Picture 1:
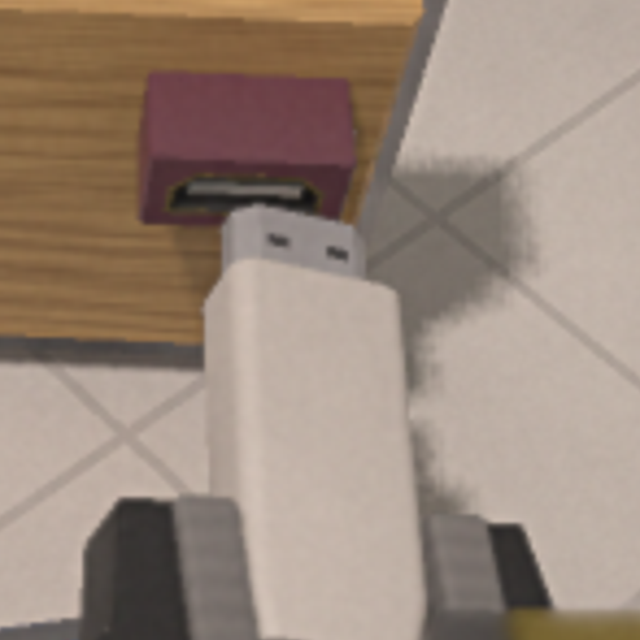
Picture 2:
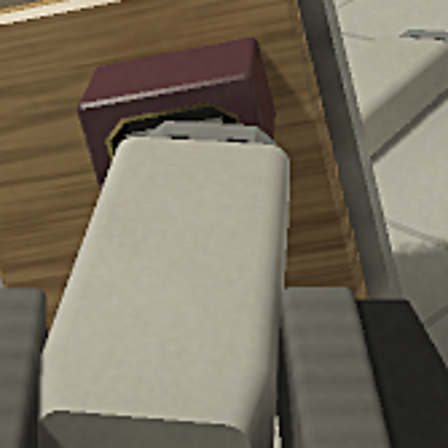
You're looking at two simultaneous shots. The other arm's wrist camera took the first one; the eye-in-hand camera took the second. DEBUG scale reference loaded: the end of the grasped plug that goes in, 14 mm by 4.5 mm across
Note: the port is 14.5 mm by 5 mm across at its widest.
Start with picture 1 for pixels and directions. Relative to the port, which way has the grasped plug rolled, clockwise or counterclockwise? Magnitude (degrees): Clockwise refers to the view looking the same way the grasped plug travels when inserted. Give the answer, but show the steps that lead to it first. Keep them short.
Across its tip, its midline runs from (229, 213) to (361, 241)
Matched to the port, that would run from (224, 224) to (367, 230)
So it's rolled about 15° clockwise
=> clockwise, 15 degrees
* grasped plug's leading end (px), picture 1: (295, 227)
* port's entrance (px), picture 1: (245, 195)
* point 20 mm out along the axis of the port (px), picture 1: (252, 356)
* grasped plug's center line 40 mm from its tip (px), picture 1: (317, 572)
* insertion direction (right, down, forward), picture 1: [0.06, -0.86, 0.50]
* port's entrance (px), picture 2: (173, 134)
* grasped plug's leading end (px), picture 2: (210, 141)
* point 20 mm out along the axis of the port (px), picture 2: (147, 226)
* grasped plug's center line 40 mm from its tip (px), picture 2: (162, 376)
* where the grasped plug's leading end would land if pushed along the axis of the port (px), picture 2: (214, 125)
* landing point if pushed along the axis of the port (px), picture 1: (293, 196)

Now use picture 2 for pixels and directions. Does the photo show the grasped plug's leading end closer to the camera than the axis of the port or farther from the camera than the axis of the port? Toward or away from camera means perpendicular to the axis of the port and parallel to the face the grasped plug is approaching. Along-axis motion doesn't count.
closer

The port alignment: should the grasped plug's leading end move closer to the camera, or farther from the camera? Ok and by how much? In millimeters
farther, 2.4 mm

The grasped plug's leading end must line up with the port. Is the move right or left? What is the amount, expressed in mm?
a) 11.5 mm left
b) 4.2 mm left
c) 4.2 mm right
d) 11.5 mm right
b

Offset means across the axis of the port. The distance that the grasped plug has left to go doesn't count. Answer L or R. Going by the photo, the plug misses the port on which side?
R
